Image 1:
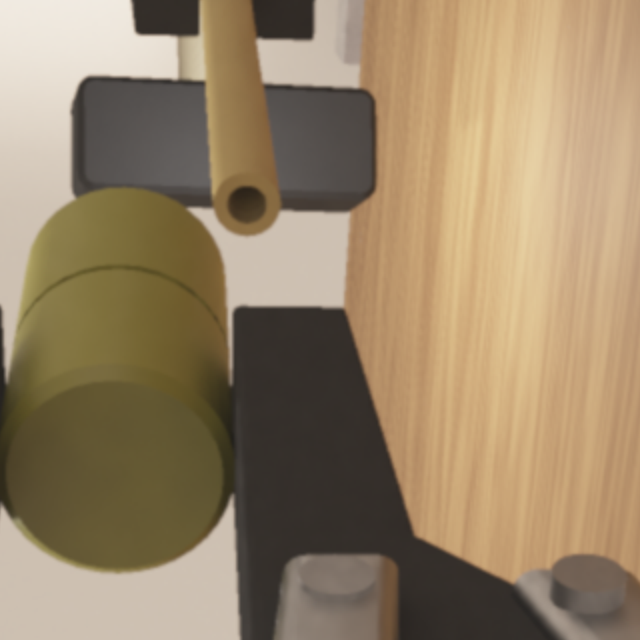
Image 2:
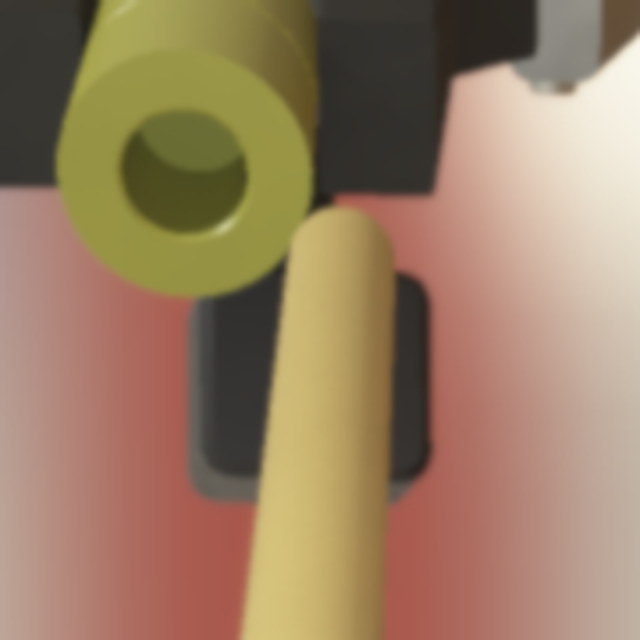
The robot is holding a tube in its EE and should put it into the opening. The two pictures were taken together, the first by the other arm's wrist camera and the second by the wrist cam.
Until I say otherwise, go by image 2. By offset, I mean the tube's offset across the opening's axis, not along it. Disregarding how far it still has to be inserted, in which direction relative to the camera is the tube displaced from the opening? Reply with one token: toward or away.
toward
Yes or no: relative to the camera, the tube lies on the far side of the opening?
No
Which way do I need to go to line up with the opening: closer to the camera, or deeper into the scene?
Deeper into the scene.
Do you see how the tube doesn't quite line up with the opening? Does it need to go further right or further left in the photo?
It needs to go further left.
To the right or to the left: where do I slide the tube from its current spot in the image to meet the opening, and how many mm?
To the left, 11.2 mm
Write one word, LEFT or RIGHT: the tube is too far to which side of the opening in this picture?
RIGHT
